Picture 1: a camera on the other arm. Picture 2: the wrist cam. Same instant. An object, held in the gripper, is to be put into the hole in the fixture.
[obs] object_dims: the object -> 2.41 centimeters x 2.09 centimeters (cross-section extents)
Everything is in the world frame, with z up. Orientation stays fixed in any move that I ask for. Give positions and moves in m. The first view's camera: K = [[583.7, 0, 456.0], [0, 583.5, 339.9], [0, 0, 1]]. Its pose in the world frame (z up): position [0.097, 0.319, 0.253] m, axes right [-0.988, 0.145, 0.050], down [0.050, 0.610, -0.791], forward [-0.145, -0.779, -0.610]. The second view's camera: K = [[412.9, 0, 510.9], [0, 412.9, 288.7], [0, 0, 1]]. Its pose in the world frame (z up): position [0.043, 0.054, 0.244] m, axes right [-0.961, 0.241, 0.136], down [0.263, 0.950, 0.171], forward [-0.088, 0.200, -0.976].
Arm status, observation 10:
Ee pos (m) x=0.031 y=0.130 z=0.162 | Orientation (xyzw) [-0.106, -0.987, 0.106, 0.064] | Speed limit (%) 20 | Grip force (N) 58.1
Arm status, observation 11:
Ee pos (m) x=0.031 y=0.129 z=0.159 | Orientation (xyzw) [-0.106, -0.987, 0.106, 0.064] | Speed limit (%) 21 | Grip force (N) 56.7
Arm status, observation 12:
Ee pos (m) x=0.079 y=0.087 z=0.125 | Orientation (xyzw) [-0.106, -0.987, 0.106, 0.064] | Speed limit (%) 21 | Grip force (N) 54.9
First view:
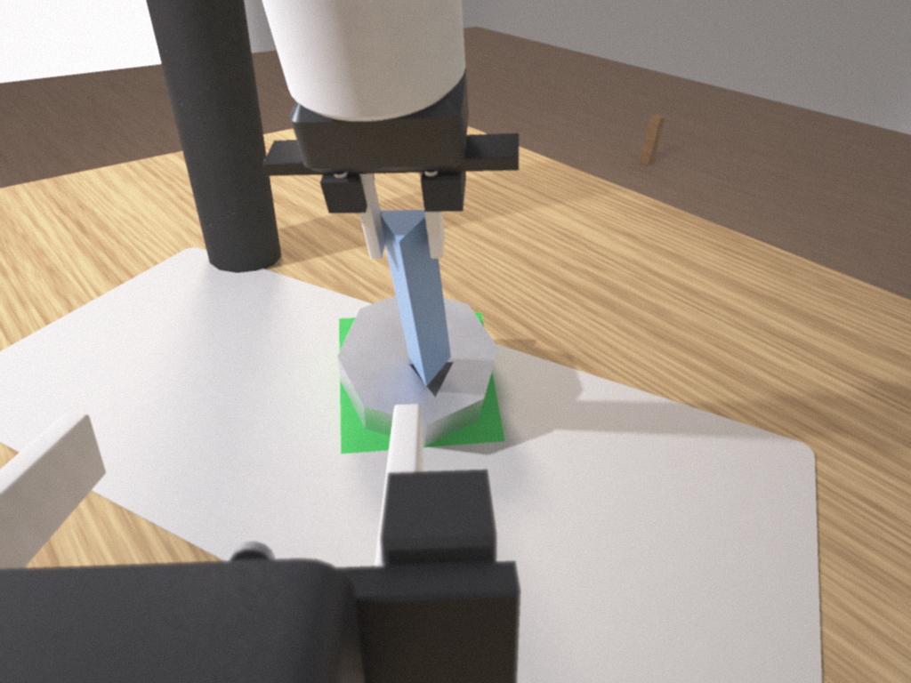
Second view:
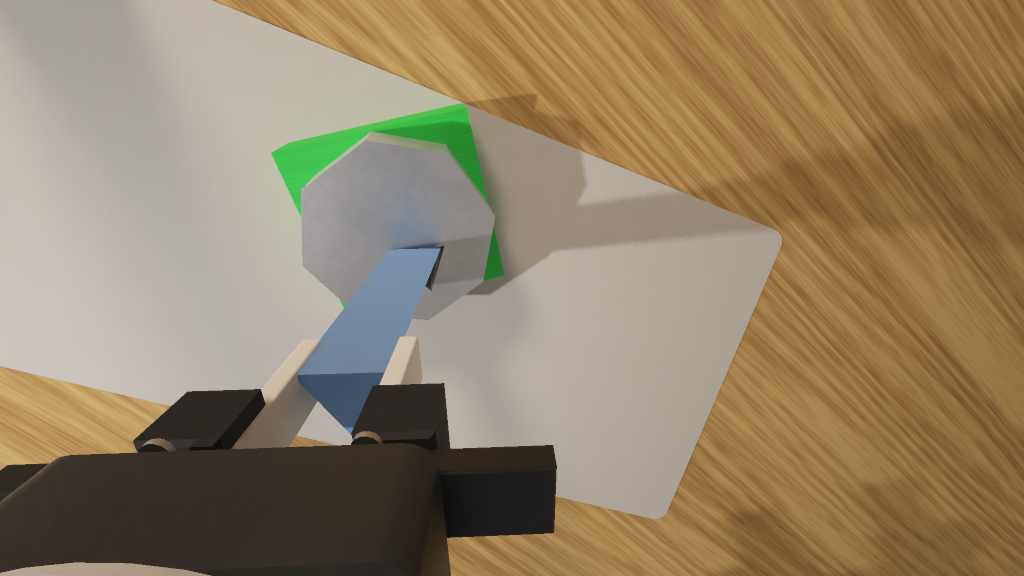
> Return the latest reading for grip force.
54.9 N
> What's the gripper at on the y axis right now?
0.087 m
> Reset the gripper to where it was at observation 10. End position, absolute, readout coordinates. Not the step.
x=0.031 y=0.130 z=0.162
